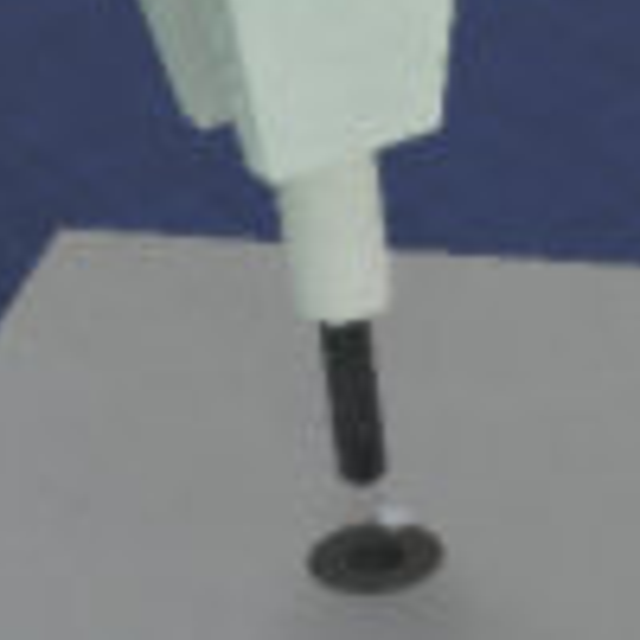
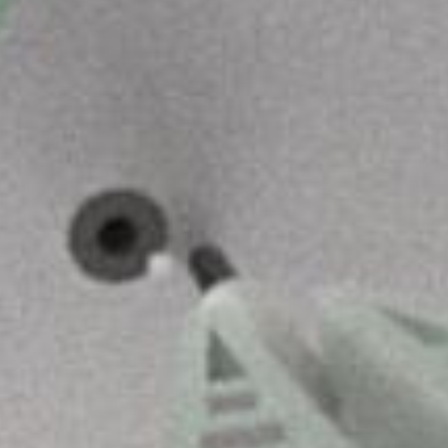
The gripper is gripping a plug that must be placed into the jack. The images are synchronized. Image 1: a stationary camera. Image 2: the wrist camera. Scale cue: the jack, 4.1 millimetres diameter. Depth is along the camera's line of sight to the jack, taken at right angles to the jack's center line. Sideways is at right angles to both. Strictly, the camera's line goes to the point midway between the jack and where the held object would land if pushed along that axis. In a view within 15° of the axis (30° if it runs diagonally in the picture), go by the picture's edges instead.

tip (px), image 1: [363, 477]
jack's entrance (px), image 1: [375, 558]
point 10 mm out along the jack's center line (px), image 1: [357, 431]
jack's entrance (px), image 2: [117, 236]
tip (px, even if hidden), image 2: [205, 260]
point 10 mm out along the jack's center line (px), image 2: [133, 270]
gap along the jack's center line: 1.7 mm
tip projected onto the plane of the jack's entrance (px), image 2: [201, 255]
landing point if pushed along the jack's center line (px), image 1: [366, 498]
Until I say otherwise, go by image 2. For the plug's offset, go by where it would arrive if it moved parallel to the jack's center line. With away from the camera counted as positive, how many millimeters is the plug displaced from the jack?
5.5 mm
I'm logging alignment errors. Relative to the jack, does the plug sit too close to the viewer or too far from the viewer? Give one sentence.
It sits too far from the viewer.
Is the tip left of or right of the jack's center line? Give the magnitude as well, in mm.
right, 5.8 mm
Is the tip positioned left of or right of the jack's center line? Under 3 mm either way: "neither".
right
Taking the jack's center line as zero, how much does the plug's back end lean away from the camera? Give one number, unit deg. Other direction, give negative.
1
